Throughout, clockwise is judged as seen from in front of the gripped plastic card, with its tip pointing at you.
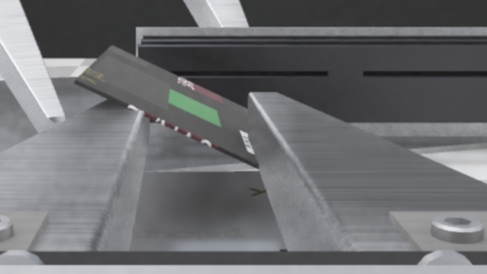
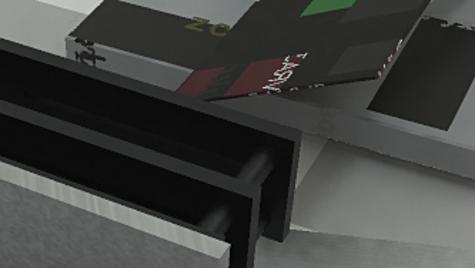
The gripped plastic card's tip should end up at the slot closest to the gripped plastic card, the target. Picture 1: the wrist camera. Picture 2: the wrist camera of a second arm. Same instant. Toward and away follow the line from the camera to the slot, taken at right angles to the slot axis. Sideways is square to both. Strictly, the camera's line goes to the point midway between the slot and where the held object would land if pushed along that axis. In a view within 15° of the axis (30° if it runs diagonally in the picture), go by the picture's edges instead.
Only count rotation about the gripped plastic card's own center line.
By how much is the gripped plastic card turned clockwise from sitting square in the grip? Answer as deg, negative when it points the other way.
-25
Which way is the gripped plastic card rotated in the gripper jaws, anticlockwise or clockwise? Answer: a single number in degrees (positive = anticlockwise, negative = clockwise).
25
